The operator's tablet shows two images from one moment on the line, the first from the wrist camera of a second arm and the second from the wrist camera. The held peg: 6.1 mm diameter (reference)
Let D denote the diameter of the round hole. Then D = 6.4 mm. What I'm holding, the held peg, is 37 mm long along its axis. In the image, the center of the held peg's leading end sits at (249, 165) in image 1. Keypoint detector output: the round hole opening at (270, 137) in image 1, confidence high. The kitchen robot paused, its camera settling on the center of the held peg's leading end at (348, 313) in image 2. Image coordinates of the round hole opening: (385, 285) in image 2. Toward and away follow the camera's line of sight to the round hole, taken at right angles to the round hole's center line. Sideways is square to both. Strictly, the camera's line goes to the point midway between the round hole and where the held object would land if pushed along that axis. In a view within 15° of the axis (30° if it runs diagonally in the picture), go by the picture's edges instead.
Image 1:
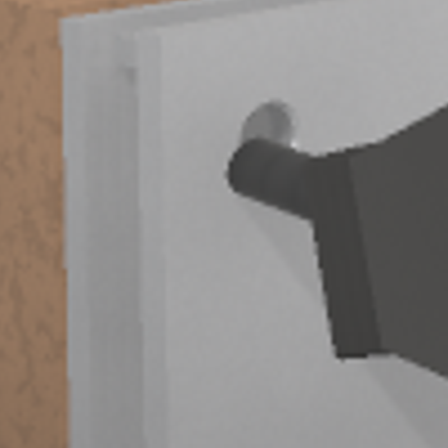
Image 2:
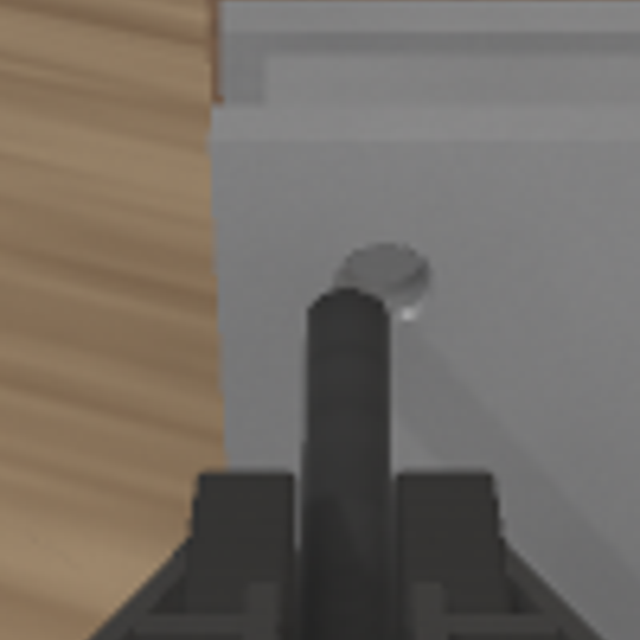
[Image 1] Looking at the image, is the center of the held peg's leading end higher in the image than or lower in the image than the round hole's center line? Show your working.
Tip at (249, 165), round hole at (270, 137)
Gap along the axis ≈ 0.3 mm
Pushed straight in, it lands at (247, 165)
Its miss has a component of 32.2 px down in the image
Scale that way ≈ 10.03 px/mm
Offset = 32.2 / 10.03 = 3.2 mm
Answer: lower

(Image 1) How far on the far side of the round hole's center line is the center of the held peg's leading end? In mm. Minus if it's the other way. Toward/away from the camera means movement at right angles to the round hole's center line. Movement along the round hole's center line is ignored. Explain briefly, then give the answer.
Image 1: tip at (249, 165), round hole at (270, 137)
Image 2: tip at (348, 313), round hole at (385, 285)
Let g be the gap along the axis, d the offset away from image 1's camera, and s the offset downward in image 1
s ≈ 3.2 mm
In image 1 it looks -1.1 mm out along the axis: 0.59 g + 0.81 d - 0.01 s = -1.1
In image 2 it looks -2.8 mm across the axis (right is positive): 0.91 d - 0.41 s = -2.8
Solving: g = 0.4 mm, d = -1.6 mm
Answer: -1.6

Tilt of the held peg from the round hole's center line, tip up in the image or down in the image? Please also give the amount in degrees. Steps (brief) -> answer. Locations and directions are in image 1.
Tip at (249, 165)
10 mm back along its center line: (307, 186)
If it were straight, that would be at (308, 179)
The difference has a component of 7.4 px down in the image
At about 10.45 px/mm, that's 7.4 / 10.45 = 0.7 mm
Its tail end leans asin(0.7 / 10) = 4° that way, so its tip points up in the image
Answer: 4 deg up
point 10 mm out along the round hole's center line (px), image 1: (328, 149)
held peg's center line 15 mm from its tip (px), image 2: (346, 465)
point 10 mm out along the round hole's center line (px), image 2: (387, 375)
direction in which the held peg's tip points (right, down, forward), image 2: [0.01, -0.69, 0.72]
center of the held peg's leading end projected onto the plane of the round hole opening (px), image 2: (347, 310)
